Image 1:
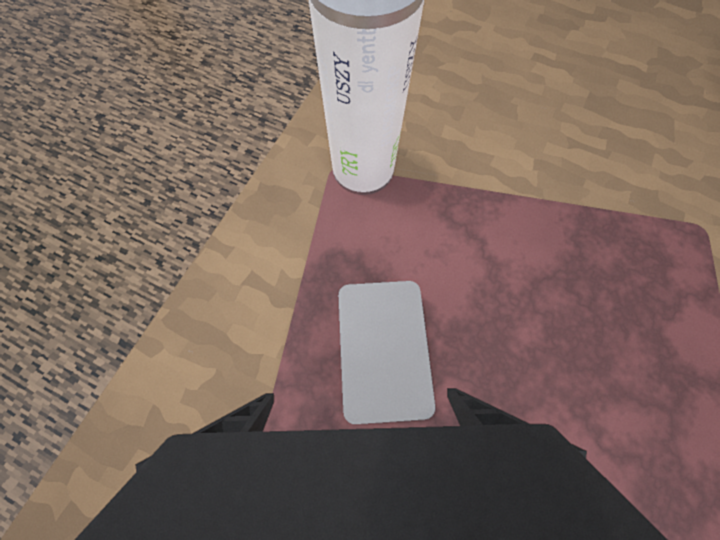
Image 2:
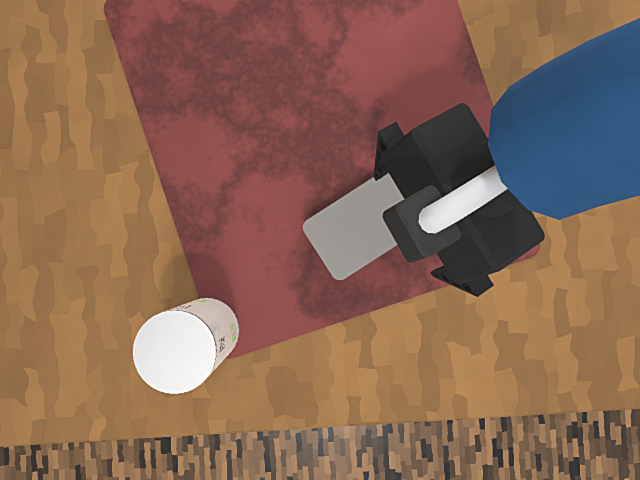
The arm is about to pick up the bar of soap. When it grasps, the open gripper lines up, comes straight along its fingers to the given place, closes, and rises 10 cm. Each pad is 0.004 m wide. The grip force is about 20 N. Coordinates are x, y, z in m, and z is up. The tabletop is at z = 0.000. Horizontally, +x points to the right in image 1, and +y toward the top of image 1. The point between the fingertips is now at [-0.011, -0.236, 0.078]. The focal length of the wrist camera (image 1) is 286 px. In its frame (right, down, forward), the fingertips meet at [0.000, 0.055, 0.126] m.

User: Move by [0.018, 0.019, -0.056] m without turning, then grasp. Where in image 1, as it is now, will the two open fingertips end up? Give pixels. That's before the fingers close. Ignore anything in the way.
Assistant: [328, 354] and [446, 351]

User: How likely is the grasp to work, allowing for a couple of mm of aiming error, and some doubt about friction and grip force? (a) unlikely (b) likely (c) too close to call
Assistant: b

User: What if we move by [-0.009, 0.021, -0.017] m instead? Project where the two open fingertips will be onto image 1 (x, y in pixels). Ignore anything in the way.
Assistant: [270, 349] and [416, 345]

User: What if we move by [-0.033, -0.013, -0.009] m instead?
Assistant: [205, 424] and [372, 419]
